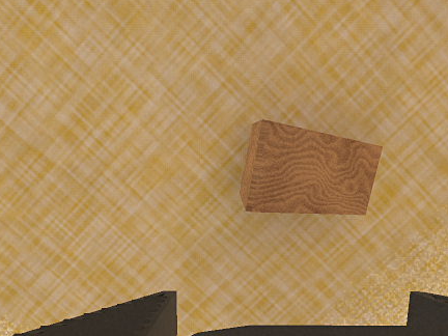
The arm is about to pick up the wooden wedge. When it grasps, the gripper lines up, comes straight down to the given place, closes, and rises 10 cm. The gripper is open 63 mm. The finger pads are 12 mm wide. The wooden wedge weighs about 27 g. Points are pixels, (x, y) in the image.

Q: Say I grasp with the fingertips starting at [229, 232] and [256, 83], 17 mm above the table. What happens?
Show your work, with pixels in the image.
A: Way in: clear.
The fingers overlap it by 25 mm from their tips.
Width at the pads: 31 mm
Once gripped, the pads press on it head-on.
Weight: about 27 g
Center of mass: [297, 169], 21 mm horizontally from the middle of where it's gripped
The pads can hold that.
Answer: It's held firmly, and lifts cleanly.
